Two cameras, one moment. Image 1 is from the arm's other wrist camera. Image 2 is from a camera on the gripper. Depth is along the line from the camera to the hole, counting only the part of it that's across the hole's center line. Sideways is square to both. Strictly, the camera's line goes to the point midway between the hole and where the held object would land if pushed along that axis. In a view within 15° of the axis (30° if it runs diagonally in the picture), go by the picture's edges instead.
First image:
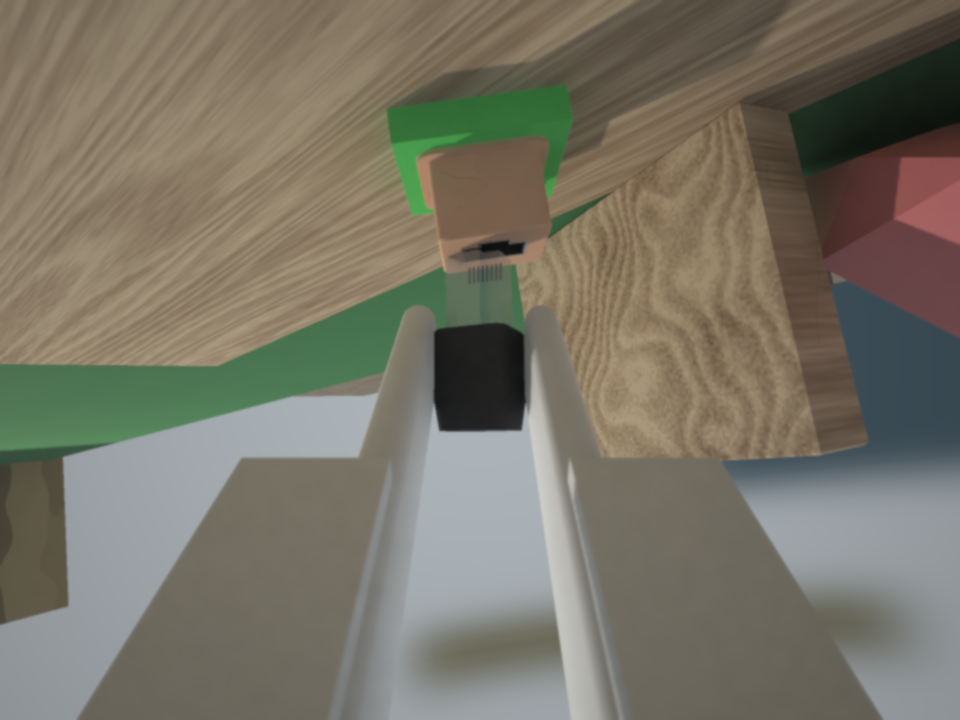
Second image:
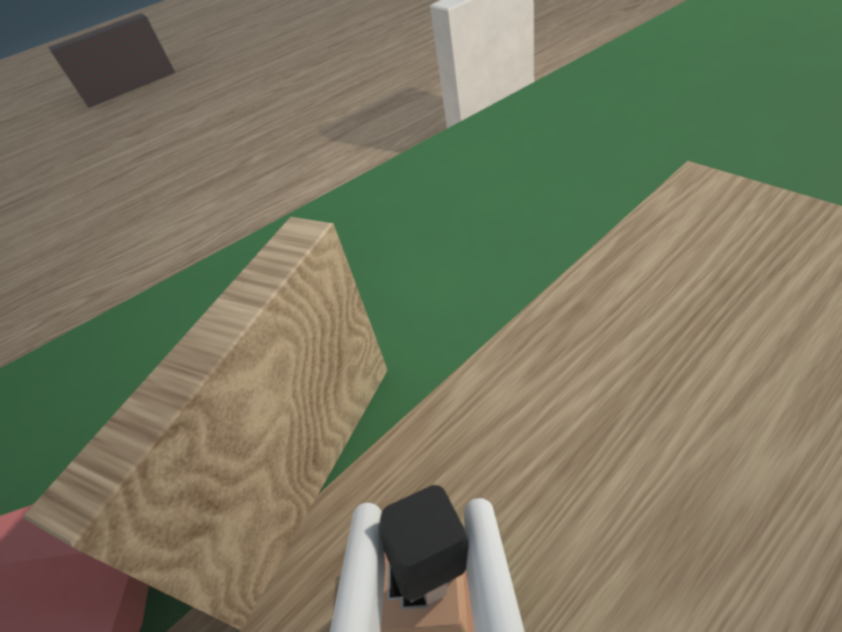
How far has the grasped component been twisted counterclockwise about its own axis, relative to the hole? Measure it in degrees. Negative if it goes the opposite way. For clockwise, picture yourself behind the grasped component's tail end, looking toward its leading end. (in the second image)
23.0

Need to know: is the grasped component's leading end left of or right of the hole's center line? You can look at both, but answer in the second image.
Right
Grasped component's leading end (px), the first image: [478, 258]
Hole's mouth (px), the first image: [494, 251]
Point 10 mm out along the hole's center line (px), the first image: [501, 299]
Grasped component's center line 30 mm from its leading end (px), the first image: [480, 406]
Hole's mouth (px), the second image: [414, 579]
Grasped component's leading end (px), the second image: [427, 577]
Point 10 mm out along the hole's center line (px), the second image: [406, 567]
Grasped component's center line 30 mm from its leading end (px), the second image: [422, 532]
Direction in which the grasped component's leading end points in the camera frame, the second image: [0.04, 0.68, 0.73]
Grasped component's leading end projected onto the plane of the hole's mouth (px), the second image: [427, 578]
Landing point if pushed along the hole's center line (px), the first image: [477, 254]
